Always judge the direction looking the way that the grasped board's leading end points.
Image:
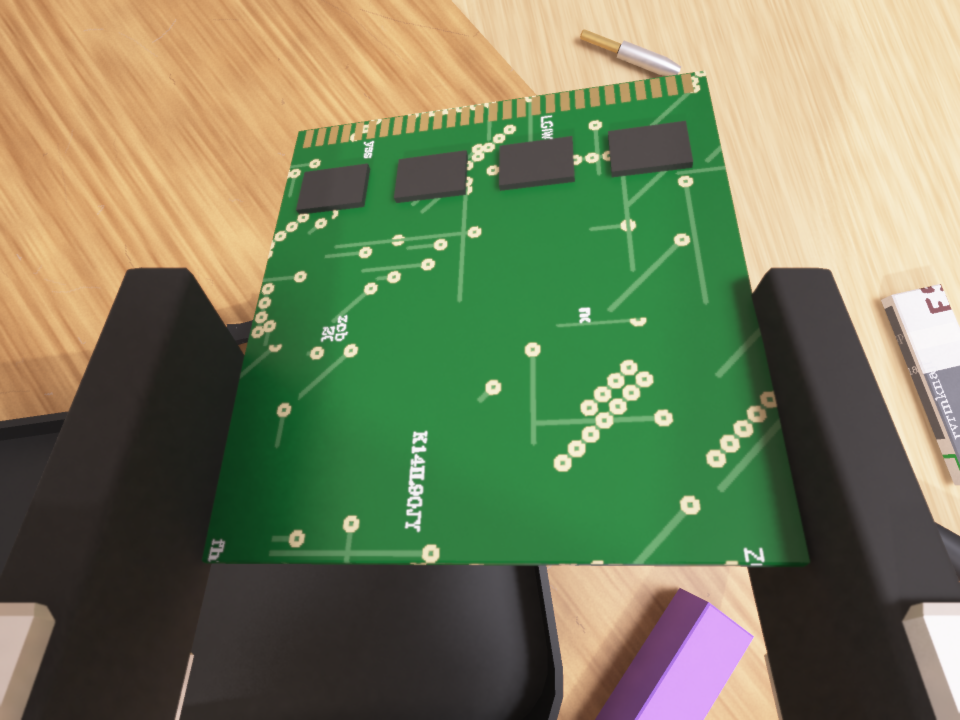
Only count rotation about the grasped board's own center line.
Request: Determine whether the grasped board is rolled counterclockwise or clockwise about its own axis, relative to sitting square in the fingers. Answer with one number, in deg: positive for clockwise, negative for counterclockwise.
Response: -12
